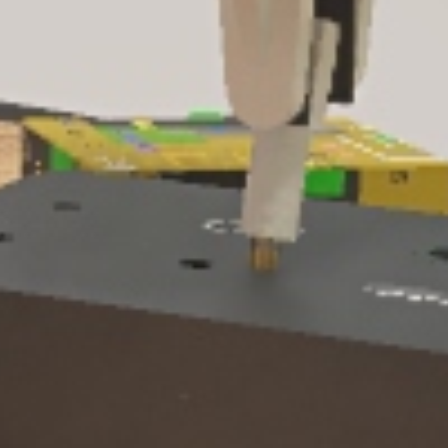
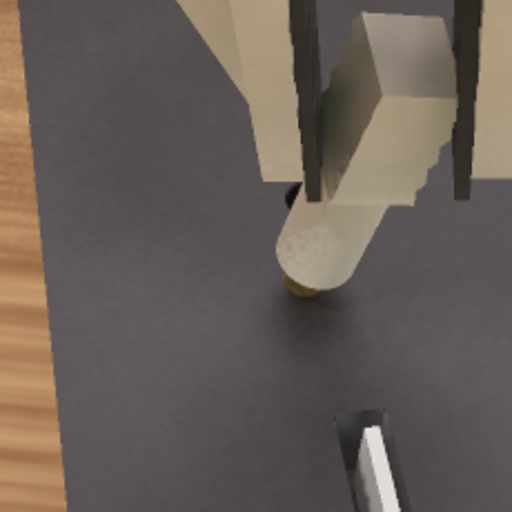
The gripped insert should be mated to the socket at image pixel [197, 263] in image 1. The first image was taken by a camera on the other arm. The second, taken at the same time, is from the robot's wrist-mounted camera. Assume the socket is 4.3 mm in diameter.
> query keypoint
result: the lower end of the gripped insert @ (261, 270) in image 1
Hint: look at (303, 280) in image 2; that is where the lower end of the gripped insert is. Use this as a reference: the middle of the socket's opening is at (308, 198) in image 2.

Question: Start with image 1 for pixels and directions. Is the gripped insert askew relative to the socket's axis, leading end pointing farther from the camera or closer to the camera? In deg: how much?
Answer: 10° closer

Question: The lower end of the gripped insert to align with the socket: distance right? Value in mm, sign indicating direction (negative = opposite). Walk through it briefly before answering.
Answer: Leading end at (261, 270), socket at (197, 263)
Gap along the axis ≈ 0.9 mm
Pushed straight in, it lands at (261, 277)
Its miss has a component of 64.8 px right
Scale that way ≈ 7.49 px/mm
Offset = 64.8 / 7.49 = 8.7 mm
=> -8.7

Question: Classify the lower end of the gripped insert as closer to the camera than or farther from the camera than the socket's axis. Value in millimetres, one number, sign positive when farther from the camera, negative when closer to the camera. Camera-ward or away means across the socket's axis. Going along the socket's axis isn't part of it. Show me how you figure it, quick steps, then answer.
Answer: Image 1: leading end at (261, 270), socket at (197, 263)
Image 2: leading end at (303, 280), socket at (308, 198)
Let g be the gap along the axis, d the offset away from image 1's camera, and s the offset to the right in image 1
s ≈ 8.7 mm
In image 1 it looks -0.4 mm out along the axis: 0.97 g + 0.23 d = -0.4
In image 2 it looks 0.4 mm across the axis (right is positive): 0.83 d + 0.56 s = 0.4
Solving: g = 0.9 mm, d = -5.4 mm
=> -5.4

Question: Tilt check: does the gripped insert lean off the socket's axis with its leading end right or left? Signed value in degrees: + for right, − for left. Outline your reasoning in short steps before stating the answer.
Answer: Leading end at (261, 270)
10 mm back along its center line: (273, 195)
If it were straight, that would be at (266, 195)
The difference has a component of 7.1 px right
At about 7.64 px/mm, that's 7.1 / 7.64 = 0.9 mm
Its top leans asin(0.9 / 10) = 5° that way, so its leading end points left
=> -5
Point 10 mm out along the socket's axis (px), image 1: (201, 190)
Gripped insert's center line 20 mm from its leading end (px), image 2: (364, 154)
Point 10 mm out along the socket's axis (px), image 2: (316, 136)
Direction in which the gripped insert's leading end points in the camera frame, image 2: [-0.29, 0.61, 0.74]
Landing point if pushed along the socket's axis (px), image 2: (302, 285)
